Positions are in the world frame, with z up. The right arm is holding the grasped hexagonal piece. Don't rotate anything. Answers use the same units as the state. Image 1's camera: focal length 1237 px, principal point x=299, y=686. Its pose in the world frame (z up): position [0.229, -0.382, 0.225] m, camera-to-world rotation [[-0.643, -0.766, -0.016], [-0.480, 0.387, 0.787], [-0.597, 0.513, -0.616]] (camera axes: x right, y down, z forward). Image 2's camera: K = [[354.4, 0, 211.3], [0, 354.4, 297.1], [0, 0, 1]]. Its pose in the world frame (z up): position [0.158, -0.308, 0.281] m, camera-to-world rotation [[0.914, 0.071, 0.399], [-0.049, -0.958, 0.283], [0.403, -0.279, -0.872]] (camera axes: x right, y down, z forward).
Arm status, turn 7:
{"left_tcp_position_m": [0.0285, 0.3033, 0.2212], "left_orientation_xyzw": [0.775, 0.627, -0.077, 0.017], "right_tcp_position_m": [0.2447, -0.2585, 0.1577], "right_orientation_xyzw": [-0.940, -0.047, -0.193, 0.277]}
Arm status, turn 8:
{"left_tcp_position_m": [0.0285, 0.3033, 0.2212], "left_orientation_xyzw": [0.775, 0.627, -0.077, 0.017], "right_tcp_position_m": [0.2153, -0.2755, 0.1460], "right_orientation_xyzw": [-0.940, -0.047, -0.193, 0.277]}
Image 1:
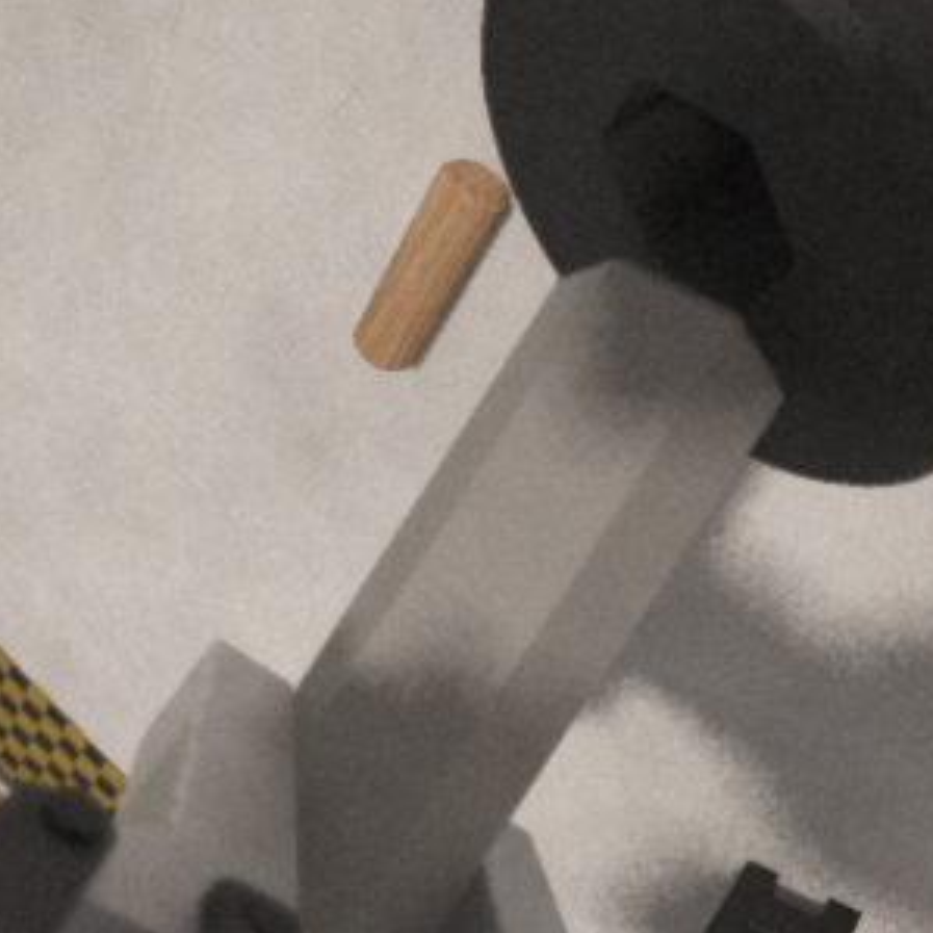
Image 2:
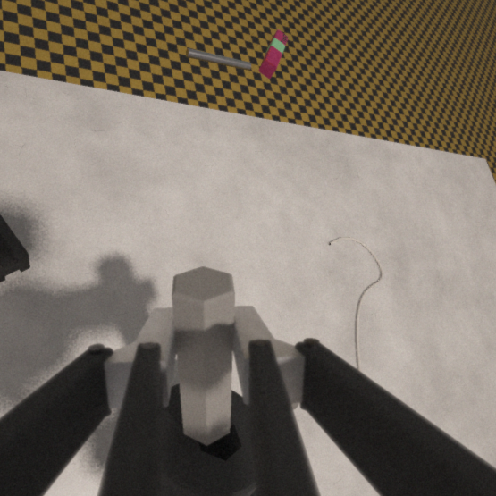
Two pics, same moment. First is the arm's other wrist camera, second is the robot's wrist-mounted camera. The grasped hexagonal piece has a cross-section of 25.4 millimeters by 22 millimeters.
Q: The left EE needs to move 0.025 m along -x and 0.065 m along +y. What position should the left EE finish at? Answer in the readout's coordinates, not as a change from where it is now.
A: [0.0035, 0.3683, 0.2212]
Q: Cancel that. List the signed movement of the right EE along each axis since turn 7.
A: [-0.0294, -0.0170, -0.0117]
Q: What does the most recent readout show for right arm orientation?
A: [-0.940, -0.047, -0.193, 0.277]
